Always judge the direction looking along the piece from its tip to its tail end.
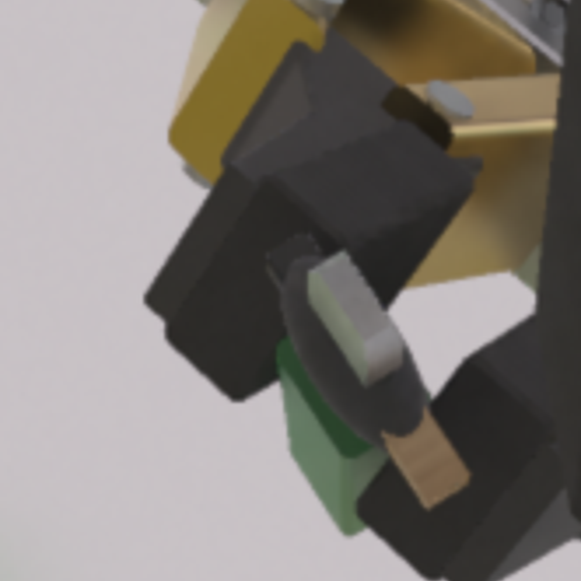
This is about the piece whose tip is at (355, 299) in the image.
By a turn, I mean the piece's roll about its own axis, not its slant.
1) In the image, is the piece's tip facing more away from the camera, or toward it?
Toward
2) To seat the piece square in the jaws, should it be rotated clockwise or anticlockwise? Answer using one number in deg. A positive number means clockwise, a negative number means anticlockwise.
-14
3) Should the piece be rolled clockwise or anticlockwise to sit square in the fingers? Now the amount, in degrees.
14 degrees anticlockwise
